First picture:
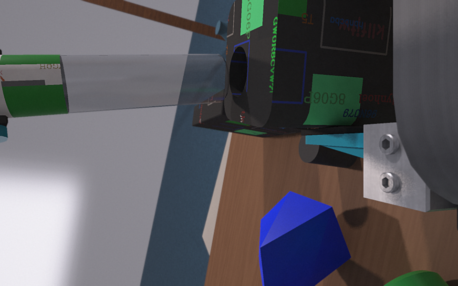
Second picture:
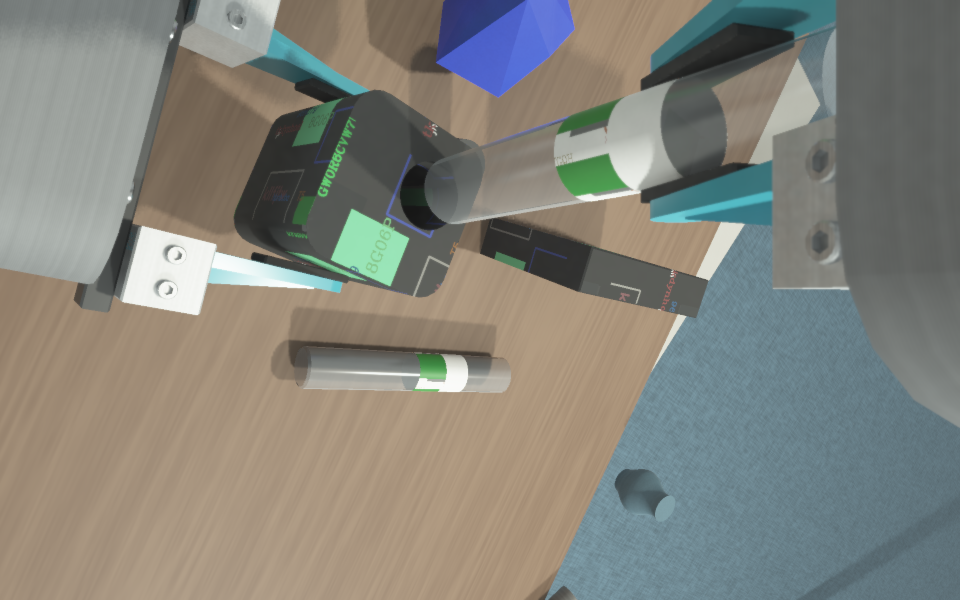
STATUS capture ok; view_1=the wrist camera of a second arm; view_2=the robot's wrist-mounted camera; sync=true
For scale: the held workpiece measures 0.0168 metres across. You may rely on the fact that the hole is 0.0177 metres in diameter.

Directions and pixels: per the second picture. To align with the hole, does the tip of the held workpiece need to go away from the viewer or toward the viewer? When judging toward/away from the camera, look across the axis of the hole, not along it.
toward
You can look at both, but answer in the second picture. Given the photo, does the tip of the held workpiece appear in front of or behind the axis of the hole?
behind
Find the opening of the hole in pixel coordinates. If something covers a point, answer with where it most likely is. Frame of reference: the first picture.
(237, 72)
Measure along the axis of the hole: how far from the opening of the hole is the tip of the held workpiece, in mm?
5 mm
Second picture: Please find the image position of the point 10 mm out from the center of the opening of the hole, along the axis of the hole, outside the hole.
(451, 196)
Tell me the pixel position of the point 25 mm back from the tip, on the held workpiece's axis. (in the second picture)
(510, 176)
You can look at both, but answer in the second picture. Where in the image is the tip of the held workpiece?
(451, 191)
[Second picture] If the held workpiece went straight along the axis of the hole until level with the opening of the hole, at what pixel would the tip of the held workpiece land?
(439, 191)
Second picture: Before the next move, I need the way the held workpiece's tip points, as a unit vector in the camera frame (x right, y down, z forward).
[-0.57, 0.00, 0.82]
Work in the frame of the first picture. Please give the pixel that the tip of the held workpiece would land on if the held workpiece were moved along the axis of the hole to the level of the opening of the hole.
(235, 79)
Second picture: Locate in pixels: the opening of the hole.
(429, 196)
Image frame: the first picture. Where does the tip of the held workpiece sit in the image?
(220, 78)
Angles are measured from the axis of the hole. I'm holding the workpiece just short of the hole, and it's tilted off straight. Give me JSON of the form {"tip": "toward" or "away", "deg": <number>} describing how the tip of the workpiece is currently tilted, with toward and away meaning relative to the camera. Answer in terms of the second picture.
{"tip": "away", "deg": 1.9}
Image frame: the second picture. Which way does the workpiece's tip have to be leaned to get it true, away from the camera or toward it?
Toward
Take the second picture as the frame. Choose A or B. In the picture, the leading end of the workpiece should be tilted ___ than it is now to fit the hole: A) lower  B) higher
B
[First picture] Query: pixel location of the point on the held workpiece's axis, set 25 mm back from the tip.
(149, 81)
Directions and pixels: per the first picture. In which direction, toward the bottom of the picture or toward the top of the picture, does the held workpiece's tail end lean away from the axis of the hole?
down
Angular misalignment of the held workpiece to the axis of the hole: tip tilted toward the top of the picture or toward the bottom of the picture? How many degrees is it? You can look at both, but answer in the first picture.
up, 5.4°
